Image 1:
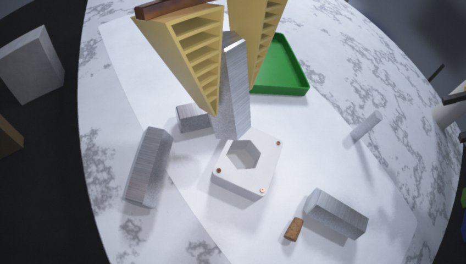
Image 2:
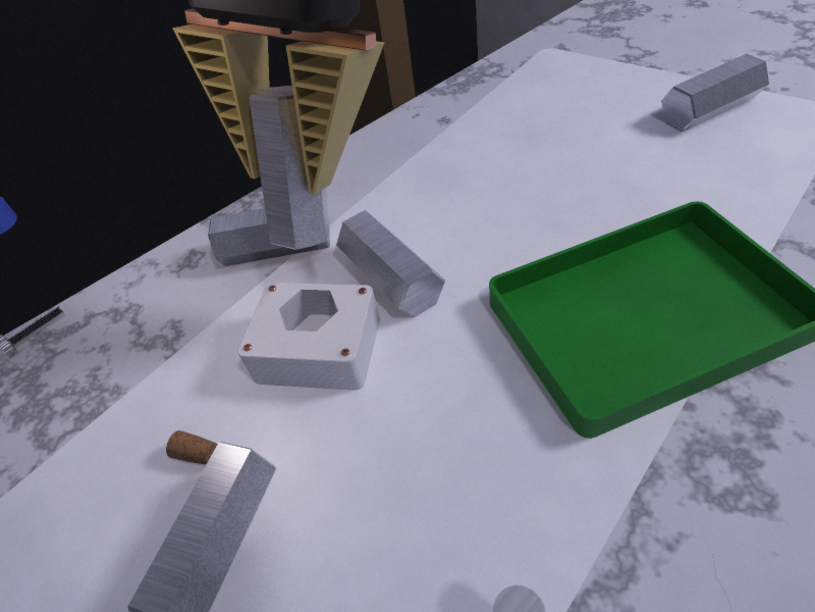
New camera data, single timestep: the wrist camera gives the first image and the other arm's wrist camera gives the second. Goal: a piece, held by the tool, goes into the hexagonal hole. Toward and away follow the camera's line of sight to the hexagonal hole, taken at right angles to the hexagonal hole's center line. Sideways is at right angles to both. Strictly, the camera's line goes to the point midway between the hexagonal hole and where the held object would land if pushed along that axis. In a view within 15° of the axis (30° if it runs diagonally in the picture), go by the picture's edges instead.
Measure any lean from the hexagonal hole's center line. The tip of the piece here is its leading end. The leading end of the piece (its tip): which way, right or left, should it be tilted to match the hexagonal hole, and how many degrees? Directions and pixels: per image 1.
Left, 19°
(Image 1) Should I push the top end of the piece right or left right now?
Right
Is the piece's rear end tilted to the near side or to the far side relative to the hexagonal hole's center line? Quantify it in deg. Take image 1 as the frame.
Far side, 4°
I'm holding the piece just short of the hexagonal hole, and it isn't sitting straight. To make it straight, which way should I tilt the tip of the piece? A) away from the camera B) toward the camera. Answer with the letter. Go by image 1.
A
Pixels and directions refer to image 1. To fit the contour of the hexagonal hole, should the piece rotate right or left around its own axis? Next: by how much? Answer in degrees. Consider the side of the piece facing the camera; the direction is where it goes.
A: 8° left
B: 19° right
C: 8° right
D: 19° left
B
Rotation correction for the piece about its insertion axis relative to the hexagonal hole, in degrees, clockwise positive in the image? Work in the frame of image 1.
-19
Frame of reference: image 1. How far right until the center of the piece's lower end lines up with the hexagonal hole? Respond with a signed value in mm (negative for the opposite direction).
21
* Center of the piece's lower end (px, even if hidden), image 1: (230, 126)
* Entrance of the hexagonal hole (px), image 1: (244, 154)
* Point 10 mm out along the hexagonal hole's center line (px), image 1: (246, 149)
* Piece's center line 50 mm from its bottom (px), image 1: (222, 75)
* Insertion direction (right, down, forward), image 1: [-0.17, 0.50, 0.85]
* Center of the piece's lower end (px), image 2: (300, 237)
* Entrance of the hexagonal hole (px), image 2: (308, 309)
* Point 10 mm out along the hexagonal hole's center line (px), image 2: (303, 297)
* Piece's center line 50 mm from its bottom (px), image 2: (290, 146)
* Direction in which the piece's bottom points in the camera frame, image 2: [0.01, 0.87, 0.50]
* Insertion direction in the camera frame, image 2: [0.13, 0.66, 0.74]
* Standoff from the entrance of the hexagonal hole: 36 mm
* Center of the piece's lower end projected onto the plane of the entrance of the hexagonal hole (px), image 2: (316, 283)
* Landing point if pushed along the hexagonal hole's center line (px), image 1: (224, 145)
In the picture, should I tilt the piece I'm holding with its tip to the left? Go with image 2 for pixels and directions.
No
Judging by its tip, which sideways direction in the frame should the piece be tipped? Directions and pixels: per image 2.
Right
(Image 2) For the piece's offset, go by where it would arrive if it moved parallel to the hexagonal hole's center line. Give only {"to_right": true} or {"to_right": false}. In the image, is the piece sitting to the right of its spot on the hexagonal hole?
{"to_right": true}
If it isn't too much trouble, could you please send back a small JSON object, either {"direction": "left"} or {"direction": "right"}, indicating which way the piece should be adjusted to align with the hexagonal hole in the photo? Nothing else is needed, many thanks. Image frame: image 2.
{"direction": "left"}
